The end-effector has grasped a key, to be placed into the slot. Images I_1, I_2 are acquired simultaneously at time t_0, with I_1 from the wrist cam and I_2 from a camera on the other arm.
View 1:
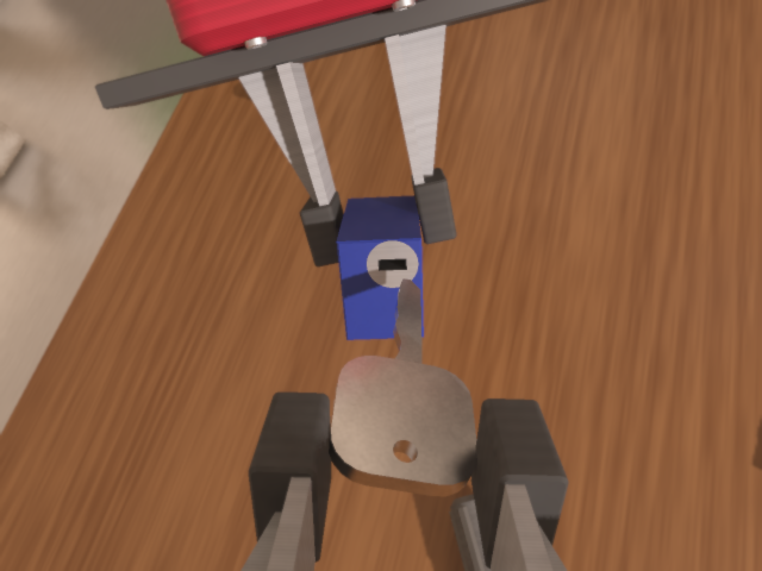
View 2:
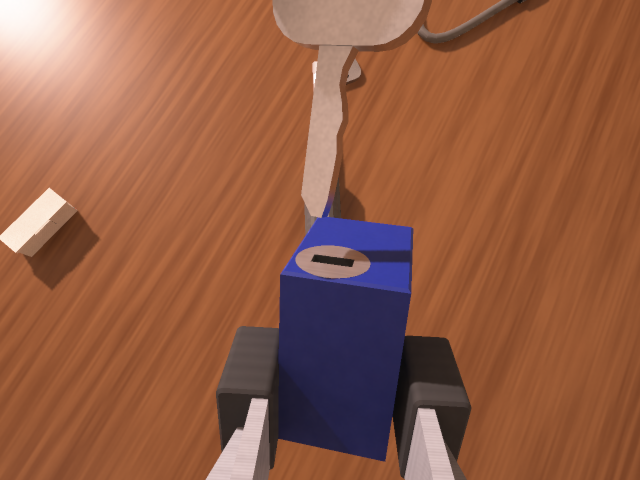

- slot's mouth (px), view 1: [392, 264]
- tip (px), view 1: [405, 283]
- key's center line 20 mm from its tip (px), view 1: [404, 345]
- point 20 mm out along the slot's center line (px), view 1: [392, 305]
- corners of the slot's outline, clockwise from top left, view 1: [377, 259], [406, 258], [407, 269], [378, 270]
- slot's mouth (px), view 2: [332, 260]
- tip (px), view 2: [319, 216]
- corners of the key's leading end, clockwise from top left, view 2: [310, 215], [317, 214], [327, 216], [321, 217]
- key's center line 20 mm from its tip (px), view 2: [336, 88]
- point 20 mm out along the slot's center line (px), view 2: [341, 137]
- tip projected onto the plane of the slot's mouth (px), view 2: [317, 254]
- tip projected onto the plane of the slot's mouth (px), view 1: [405, 270]
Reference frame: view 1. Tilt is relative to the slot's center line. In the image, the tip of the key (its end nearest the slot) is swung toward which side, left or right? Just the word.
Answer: right
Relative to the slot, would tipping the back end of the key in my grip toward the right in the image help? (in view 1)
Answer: Yes
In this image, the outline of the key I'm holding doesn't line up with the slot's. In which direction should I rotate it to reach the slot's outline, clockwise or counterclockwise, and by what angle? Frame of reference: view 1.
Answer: Counterclockwise, 15°.
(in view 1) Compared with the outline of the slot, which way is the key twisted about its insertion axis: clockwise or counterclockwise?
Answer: It's twisted clockwise.
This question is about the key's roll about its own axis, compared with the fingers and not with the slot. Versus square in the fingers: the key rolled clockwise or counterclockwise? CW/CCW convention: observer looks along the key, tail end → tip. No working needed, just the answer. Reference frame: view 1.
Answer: clockwise
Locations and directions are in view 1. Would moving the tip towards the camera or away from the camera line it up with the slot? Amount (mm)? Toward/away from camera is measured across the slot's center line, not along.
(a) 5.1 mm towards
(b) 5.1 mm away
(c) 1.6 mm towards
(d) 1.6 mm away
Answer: c
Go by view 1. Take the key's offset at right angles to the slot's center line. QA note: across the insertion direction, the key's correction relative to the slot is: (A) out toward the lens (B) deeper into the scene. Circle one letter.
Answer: A
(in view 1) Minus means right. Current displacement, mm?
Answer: -3.0 mm
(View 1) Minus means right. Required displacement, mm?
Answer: 3.0 mm
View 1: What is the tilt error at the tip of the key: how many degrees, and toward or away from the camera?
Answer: 11° toward the camera
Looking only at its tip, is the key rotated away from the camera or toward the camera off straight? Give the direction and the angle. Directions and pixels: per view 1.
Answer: Toward the camera, 11°
